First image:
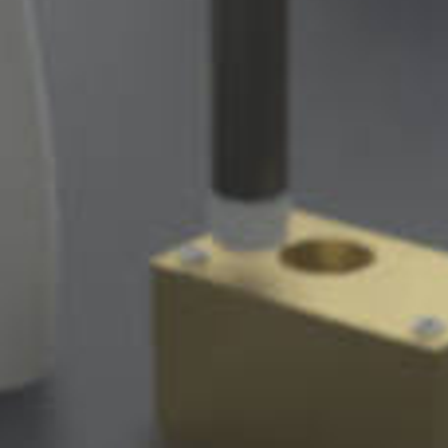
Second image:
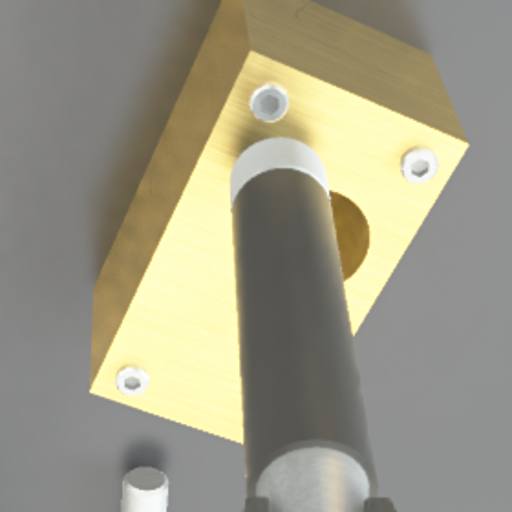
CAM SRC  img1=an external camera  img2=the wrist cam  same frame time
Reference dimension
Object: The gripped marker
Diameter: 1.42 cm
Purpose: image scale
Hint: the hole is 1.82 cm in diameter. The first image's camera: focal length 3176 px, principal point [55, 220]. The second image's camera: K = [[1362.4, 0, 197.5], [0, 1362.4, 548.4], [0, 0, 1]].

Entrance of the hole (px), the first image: [326, 256]
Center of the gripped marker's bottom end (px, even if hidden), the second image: [277, 180]
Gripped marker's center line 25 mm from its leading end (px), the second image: [287, 268]
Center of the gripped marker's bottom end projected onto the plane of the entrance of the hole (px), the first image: [250, 262]
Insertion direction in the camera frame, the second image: [-0.04, -0.67, 0.74]
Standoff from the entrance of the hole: 4.3 mm
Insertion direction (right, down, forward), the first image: [0.02, 0.93, 0.37]
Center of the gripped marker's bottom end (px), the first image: [250, 240]
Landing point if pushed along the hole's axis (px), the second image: [275, 166]
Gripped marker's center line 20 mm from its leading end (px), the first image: [249, 138]
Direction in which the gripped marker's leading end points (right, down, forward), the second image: [-0.01, -0.67, 0.74]
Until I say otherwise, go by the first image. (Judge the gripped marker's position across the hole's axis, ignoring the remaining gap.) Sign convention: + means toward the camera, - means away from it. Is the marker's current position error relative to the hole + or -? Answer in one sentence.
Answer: The error is +.
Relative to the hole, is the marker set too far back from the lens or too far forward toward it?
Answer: Too far forward toward the lens, 3.1 mm.
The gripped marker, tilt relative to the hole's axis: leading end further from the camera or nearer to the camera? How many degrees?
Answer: 2 degrees further
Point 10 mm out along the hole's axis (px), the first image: [326, 205]
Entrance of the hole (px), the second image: [312, 242]
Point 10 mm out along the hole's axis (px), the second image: [318, 275]
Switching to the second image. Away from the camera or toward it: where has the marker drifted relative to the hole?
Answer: Toward it
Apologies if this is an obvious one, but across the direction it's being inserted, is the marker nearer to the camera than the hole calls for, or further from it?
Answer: nearer
